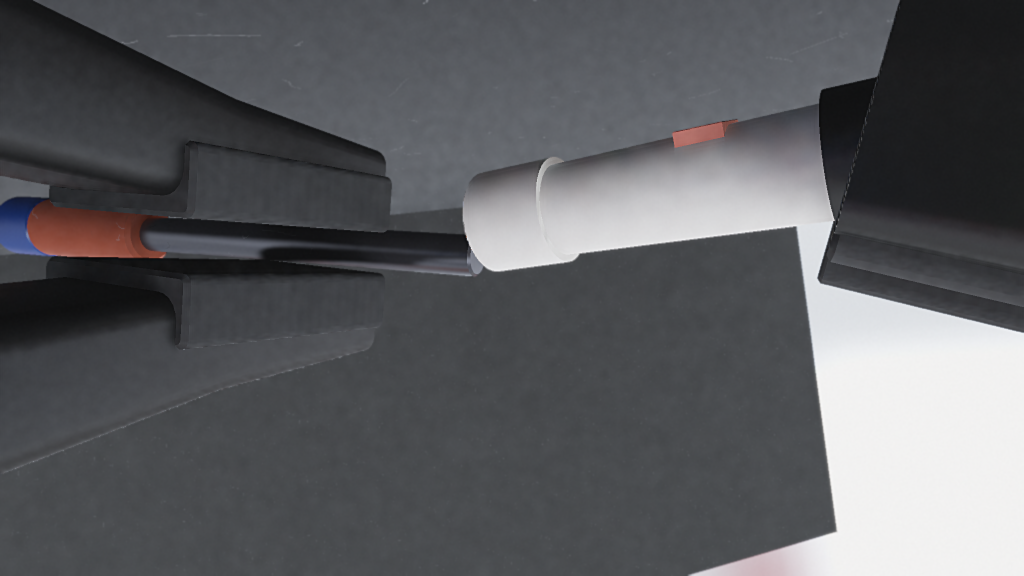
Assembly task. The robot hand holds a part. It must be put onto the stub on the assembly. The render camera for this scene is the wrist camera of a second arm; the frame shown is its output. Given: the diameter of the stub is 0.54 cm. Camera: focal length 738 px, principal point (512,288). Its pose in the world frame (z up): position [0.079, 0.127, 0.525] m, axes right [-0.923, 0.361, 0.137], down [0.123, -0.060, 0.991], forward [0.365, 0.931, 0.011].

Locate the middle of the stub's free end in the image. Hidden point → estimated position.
(478,255)
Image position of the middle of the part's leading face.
(490,222)
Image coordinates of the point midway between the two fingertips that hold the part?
(853,156)
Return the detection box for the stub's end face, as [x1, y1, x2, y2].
[469, 235, 486, 276]
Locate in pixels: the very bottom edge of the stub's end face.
(476,276)
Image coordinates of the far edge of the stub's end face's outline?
(486,255)
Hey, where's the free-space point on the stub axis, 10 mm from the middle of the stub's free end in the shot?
(551,260)
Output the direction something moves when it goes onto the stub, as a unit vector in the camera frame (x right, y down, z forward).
[-0.93, -0.08, 0.36]
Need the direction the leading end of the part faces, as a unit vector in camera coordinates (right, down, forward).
[-0.85, 0.10, 0.52]
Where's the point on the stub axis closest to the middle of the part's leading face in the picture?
(489,256)
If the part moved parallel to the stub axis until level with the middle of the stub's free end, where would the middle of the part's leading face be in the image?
(478,221)
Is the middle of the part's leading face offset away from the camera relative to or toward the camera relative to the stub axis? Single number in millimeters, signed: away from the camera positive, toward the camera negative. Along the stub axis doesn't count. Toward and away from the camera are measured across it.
-1
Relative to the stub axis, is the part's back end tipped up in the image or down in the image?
up
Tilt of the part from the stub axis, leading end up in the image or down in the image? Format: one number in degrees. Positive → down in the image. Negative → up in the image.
11
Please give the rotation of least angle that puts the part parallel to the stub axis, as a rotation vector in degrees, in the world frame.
[-2, 11, -10]
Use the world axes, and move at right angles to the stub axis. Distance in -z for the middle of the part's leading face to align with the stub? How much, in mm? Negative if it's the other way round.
-4
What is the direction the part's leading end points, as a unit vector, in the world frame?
[0.99, 0.17, -0.01]
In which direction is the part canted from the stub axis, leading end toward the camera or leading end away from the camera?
away
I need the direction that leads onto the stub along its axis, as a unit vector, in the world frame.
[0.98, 0.00, -0.20]
